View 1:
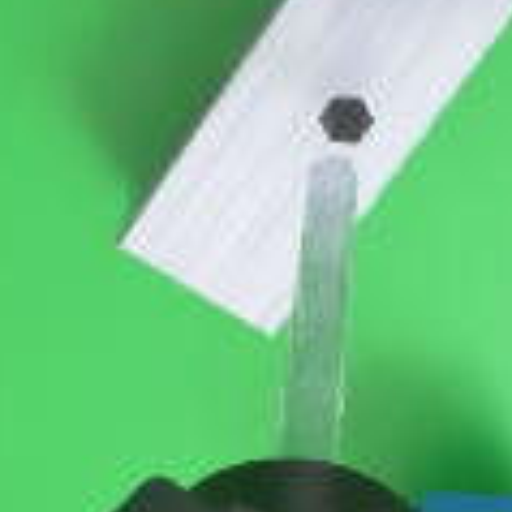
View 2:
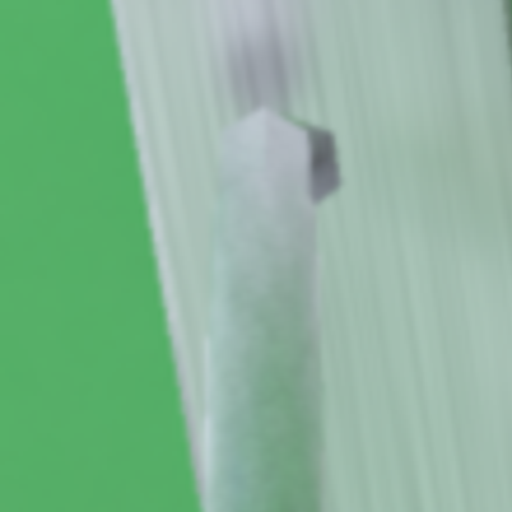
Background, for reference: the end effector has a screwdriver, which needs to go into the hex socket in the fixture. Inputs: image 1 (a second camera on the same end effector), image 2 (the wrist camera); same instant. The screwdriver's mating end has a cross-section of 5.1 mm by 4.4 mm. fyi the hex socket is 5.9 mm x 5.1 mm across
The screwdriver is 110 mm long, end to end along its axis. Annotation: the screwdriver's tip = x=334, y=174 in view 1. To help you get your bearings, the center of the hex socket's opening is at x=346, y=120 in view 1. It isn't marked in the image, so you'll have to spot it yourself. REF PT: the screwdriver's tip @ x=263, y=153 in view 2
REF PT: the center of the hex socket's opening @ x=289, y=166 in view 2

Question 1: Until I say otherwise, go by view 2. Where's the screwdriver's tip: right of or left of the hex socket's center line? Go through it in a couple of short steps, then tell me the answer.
Tip at x=263, y=153, hex socket at x=289, y=166
Gap along the axis ≈ 6.5 mm
Pushed straight in, it lands at x=263, y=112
Its miss has a component of 25.5 px left
Scale that way ≈ 19.29 px/mm
Offset = 25.5 / 19.29 = 1.3 mm
Answer: left

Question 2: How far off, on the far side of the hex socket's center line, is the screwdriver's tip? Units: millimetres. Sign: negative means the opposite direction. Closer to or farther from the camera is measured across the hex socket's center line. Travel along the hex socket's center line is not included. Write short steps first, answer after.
View 2: tip at x=263, y=153, hex socket at x=289, y=166
View 1: tip at x=334, y=174, hex socket at x=346, y=120
Let g be the gap along the axis, d the offset away from view 2's camera, and s the offset to the right in view 2
s ≈ -1.3 mm
In view 2 it looks -0.7 mm out along the axis: 0.33 g + 0.95 d + 0.01 s = -0.7
In view 1 it looks 5.5 mm out along the axis: 0.4 g - 0.73 d - 0.55 s = 5.5
Solving: g = 6.5 mm, d = -3.0 mm
Answer: -3.0

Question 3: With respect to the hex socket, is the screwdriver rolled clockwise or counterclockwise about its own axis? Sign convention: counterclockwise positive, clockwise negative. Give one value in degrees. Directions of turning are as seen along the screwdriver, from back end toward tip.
-10

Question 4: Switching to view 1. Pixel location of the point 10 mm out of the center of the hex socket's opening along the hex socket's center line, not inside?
x=342, y=160

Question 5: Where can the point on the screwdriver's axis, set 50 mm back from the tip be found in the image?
x=308, y=432

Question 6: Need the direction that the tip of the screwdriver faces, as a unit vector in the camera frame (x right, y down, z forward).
[0.07, -0.55, 0.83]

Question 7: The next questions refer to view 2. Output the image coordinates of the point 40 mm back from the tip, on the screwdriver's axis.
x=264, y=462

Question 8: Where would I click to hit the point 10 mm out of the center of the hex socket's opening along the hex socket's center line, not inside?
x=291, y=231

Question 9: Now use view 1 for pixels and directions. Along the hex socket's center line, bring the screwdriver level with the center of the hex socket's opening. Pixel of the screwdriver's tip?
x=336, y=147
